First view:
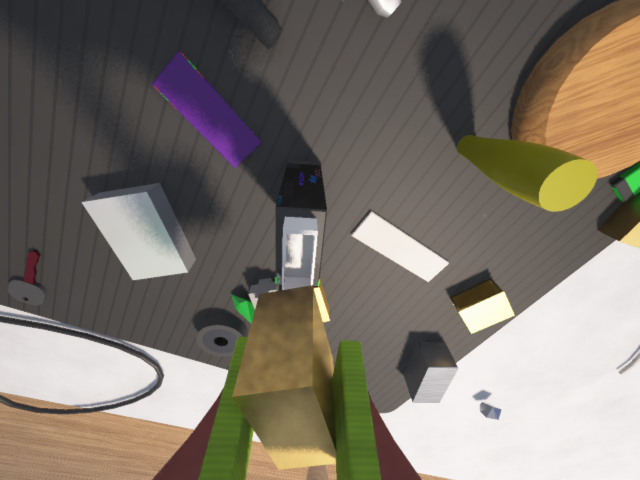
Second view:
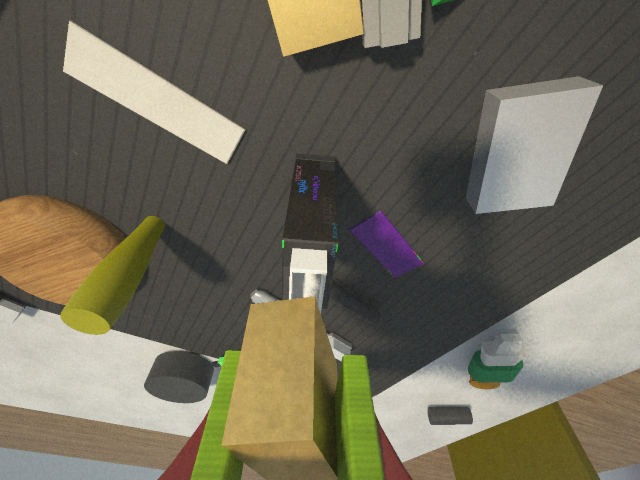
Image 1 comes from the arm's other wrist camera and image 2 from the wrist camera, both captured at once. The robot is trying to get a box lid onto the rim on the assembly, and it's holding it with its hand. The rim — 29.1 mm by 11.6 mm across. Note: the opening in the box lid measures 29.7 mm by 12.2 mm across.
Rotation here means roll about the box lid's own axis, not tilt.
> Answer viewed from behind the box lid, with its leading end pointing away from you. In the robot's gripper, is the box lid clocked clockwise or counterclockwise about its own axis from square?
counterclockwise
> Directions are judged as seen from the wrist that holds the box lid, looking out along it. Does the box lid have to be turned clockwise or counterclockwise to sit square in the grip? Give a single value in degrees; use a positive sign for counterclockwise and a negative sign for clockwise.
-15
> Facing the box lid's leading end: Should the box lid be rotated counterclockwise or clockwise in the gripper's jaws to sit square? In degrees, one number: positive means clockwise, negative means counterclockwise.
-15
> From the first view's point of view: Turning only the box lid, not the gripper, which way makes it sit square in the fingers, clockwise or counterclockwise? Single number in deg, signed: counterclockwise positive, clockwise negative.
-15
